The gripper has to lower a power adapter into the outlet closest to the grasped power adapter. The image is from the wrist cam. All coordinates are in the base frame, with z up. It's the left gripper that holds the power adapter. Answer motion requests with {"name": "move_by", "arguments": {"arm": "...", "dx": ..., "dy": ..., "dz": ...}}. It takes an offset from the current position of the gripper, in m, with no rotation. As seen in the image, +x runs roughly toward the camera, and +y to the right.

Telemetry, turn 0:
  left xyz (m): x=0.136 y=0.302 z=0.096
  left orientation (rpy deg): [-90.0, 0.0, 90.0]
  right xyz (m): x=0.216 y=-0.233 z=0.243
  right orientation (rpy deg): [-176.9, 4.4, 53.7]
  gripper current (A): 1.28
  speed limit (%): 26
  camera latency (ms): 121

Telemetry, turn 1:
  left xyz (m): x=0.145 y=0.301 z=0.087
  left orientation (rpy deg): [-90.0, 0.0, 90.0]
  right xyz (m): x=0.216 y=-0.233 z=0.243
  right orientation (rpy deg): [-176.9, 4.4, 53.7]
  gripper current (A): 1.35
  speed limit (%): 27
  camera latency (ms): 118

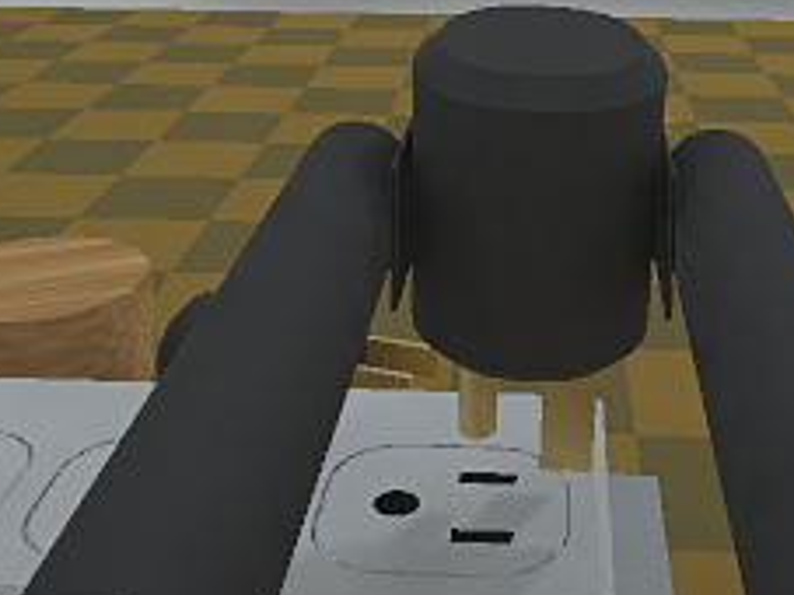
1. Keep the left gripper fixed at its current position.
{"name": "move_by", "arguments": {"arm": "left", "dx": 0.000, "dy": 0.000, "dz": 0.000}}
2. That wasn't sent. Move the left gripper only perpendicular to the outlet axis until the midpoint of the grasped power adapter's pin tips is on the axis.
{"name": "move_by", "arguments": {"arm": "left", "dx": 0.003, "dy": -0.010, "dz": 0.000}}
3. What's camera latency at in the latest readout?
118 ms
